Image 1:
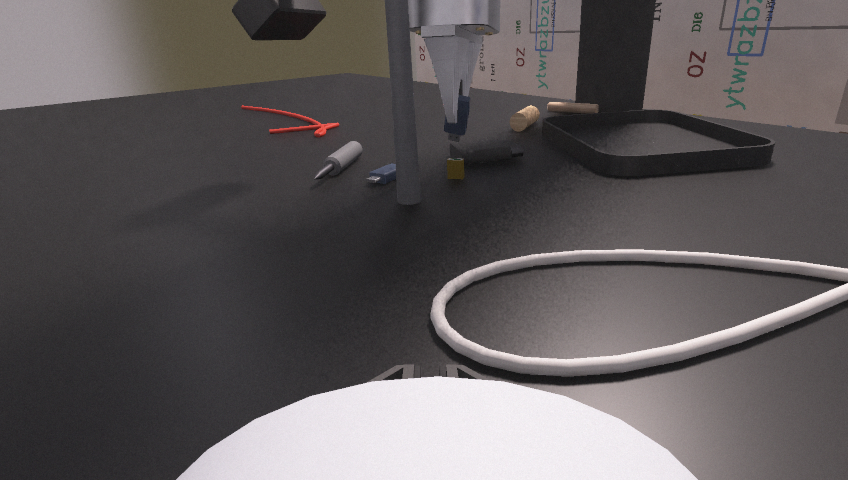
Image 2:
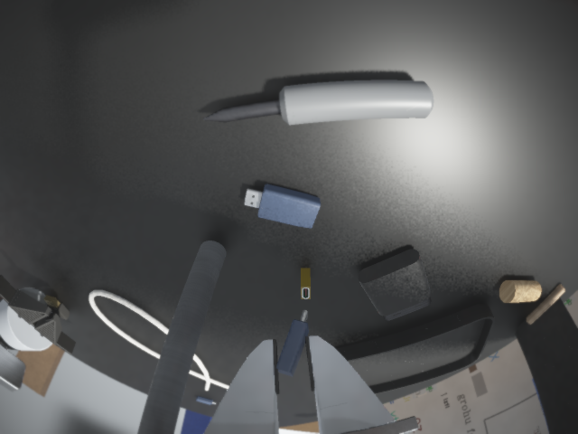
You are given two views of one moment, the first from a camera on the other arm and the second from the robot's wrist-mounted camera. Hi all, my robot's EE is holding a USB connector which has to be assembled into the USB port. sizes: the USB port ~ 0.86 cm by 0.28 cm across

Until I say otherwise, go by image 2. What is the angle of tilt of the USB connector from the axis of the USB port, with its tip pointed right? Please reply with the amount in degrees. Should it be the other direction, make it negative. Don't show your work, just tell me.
17
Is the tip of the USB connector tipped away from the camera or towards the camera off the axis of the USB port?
towards
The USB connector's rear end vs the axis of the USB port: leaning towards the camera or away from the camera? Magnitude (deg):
13 degrees away
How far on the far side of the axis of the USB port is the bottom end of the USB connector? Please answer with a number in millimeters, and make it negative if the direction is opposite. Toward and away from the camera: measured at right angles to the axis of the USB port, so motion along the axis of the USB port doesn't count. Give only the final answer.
-1.0
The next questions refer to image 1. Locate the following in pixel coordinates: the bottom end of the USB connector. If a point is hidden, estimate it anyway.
[453, 140]
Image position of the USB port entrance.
[455, 159]
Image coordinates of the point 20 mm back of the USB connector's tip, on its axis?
[457, 114]
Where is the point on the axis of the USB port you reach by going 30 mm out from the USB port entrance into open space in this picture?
[454, 115]
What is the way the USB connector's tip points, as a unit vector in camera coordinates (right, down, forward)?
[-0.07, 0.71, 0.70]
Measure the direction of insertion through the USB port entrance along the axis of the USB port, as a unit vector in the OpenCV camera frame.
[0.05, 0.91, 0.41]
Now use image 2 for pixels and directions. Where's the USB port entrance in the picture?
[305, 293]
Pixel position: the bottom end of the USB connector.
[305, 312]
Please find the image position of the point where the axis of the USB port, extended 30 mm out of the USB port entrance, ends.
[305, 343]
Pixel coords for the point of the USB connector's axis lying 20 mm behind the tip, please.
[292, 349]
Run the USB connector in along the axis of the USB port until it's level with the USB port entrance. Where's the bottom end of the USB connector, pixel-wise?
[305, 292]
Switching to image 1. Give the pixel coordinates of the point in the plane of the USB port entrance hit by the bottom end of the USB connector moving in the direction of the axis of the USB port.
[454, 159]
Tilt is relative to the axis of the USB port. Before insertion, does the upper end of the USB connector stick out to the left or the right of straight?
right
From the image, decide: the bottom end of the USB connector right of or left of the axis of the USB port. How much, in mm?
1.0 mm left
